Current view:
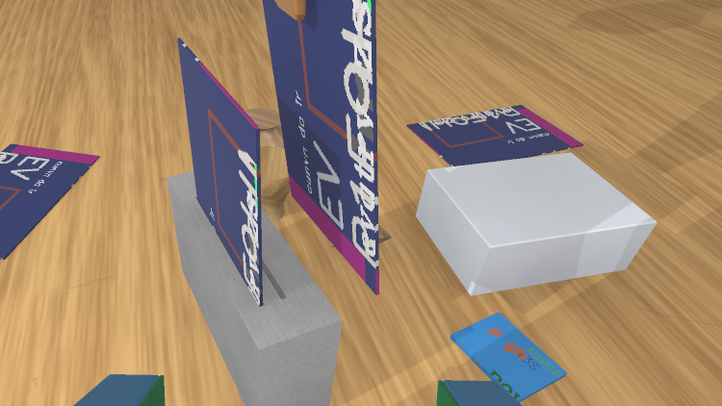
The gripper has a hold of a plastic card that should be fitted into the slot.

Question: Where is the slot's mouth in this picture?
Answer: (246, 239)

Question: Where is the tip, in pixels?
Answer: (329, 239)

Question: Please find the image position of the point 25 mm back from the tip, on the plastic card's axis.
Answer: (322, 163)

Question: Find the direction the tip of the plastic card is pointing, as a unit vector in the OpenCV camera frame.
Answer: [0.14, 0.74, 0.66]

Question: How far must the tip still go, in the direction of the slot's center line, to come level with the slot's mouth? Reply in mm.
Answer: 5.4 mm

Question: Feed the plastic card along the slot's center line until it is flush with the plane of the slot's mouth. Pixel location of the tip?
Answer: (328, 252)

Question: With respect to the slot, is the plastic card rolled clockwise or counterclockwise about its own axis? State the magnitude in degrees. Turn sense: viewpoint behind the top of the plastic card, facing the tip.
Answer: 2° clockwise

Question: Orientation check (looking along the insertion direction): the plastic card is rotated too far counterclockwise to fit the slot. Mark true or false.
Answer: False

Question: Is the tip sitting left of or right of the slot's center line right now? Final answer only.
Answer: Right

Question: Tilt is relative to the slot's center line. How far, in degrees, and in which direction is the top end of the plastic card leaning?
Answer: 9° to the left

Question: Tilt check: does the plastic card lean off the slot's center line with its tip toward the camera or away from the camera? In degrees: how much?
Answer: 2° toward

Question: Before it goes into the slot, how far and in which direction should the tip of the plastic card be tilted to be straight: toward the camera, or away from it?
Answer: 2° away from the camera

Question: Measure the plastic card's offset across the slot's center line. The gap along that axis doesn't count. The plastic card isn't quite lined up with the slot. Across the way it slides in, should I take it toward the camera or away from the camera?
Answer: away

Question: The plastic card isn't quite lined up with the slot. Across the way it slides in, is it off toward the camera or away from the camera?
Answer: toward
